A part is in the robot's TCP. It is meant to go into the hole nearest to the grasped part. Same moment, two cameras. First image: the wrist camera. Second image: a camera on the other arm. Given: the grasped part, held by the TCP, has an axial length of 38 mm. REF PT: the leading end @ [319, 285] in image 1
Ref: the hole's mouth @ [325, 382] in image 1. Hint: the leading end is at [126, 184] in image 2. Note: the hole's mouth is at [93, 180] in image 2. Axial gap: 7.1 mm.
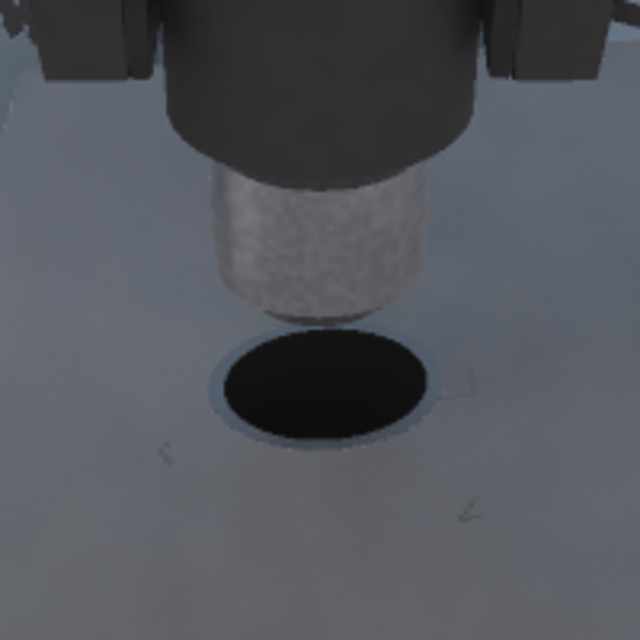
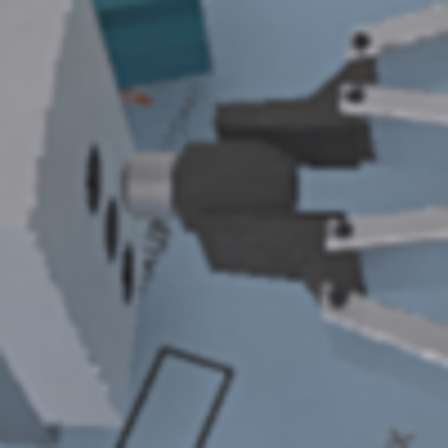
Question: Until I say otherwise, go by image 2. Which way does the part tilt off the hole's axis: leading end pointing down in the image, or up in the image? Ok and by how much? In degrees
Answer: up, 1°

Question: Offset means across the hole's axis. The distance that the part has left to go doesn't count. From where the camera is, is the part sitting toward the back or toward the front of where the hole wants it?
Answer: back

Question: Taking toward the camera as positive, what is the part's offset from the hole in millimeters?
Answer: -1.6 mm

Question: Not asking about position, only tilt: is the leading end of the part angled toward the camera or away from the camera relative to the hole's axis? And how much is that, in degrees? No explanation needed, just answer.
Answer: away, 4°

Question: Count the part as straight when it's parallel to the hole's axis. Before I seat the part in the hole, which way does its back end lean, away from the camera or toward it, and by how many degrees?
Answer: Toward the camera, by 4 degrees.

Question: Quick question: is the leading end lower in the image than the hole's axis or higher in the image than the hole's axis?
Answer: lower

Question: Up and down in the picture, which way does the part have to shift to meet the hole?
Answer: Up

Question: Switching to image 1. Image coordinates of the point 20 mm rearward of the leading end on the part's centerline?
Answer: [320, 11]

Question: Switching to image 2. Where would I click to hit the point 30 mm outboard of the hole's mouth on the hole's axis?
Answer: [228, 183]

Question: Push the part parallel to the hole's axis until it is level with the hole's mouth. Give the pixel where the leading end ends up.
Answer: [95, 184]

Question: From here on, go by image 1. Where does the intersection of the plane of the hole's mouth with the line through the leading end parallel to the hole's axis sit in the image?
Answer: [323, 370]

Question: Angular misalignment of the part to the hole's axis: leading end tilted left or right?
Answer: left
